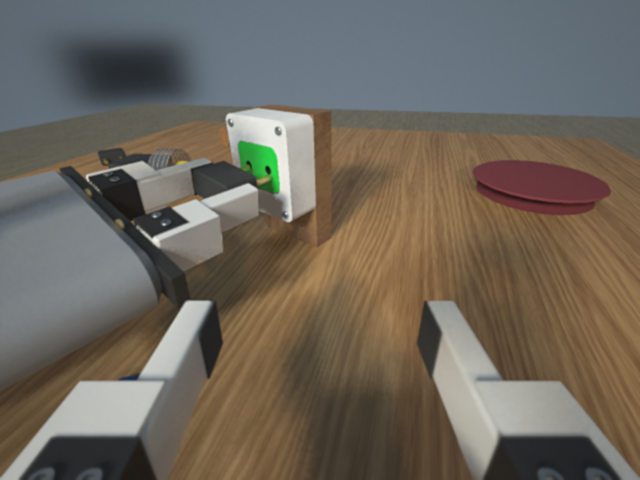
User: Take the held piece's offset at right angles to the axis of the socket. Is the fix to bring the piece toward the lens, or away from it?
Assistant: Away from the lens, 1.8 mm.
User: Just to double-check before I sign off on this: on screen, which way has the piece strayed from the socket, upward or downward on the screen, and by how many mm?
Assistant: Downward, 3.1 mm
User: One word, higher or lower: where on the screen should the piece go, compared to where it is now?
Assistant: higher
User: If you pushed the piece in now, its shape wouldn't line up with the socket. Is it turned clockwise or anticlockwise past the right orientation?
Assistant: It's turned clockwise past it.
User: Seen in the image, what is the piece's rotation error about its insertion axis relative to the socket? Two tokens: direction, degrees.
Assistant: clockwise 9
